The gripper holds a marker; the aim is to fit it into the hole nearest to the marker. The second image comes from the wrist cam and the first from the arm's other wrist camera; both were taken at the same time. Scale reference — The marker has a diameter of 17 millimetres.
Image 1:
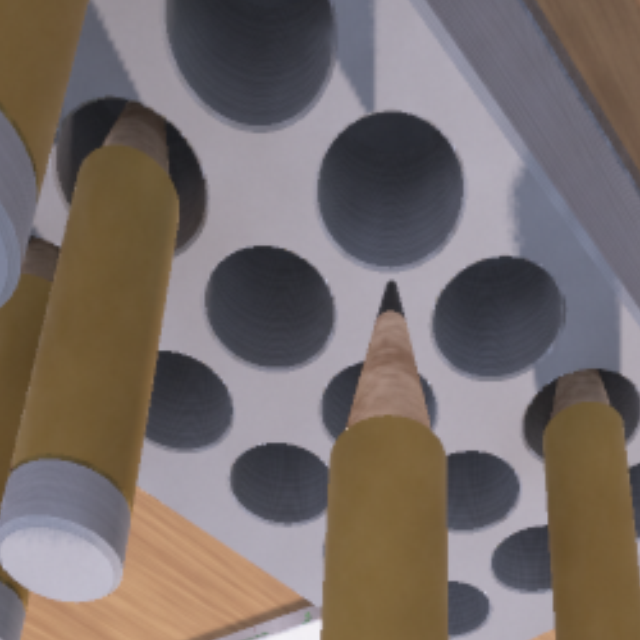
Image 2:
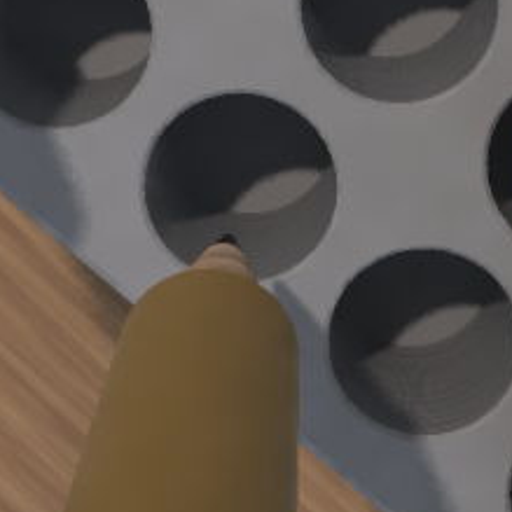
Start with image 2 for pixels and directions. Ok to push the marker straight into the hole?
Yes. It's lined up and straight, so guide it straight in.
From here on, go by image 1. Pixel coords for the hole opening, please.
(389, 197)
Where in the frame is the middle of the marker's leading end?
(391, 285)
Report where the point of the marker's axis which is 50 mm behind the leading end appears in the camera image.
(386, 528)
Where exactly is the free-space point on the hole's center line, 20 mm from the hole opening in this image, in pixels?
(387, 276)
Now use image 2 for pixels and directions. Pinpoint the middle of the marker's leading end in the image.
(227, 241)
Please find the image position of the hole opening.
(240, 189)
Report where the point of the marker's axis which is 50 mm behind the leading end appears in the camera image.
(200, 405)
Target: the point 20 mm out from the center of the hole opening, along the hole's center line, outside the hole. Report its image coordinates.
(233, 233)
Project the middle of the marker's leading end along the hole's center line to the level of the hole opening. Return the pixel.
(235, 191)
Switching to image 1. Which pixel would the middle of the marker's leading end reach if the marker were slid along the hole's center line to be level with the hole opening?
(393, 195)
